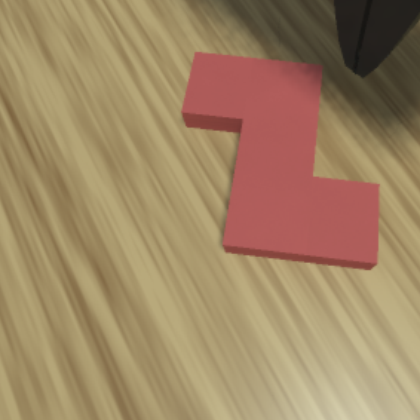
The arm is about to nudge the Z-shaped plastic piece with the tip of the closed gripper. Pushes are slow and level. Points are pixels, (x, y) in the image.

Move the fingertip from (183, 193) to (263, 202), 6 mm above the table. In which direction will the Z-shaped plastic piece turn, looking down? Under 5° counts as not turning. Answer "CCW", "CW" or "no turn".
CCW
